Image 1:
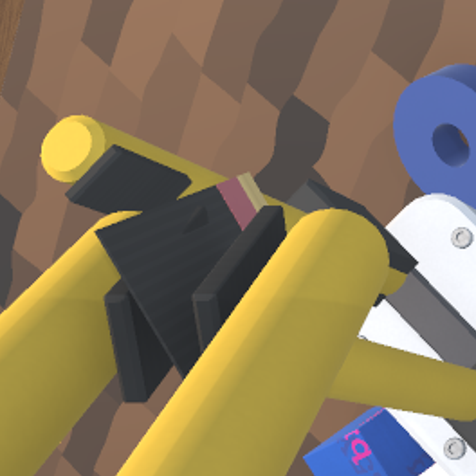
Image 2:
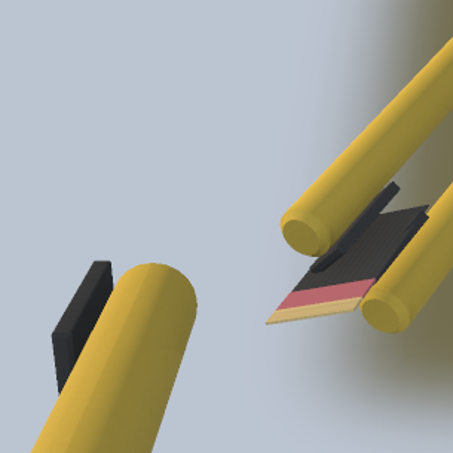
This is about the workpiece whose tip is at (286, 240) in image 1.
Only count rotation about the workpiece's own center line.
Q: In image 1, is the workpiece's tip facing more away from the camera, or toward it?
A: away
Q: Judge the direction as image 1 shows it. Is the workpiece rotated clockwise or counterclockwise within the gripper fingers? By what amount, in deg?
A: counterclockwise, 27°
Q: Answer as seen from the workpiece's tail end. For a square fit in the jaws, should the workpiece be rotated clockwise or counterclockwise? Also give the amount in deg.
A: clockwise, 27°
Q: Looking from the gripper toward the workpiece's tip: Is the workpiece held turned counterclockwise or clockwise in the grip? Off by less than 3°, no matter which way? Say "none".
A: counterclockwise
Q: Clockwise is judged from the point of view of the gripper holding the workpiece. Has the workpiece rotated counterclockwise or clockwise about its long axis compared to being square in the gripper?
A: counterclockwise
